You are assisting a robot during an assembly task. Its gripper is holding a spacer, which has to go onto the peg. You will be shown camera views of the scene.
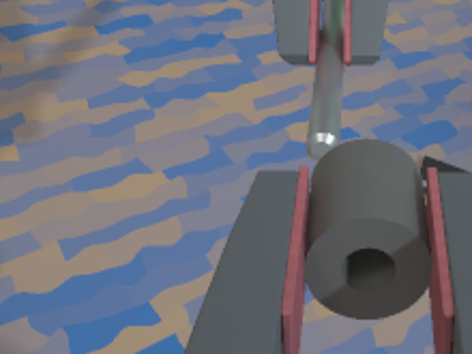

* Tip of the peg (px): (322, 151)
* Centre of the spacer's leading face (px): (366, 184)
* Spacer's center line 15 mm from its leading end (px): (368, 258)
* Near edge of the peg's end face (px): (322, 141)
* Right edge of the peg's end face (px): (333, 151)
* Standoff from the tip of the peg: 12 mm
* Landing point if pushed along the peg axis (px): (366, 140)

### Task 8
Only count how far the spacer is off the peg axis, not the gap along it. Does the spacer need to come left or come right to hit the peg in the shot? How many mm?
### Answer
Left, 8 mm

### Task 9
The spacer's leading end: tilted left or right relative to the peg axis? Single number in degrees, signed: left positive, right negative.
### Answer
1

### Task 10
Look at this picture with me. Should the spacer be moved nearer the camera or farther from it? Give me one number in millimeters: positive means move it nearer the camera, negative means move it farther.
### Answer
-3 mm

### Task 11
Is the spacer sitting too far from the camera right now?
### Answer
No
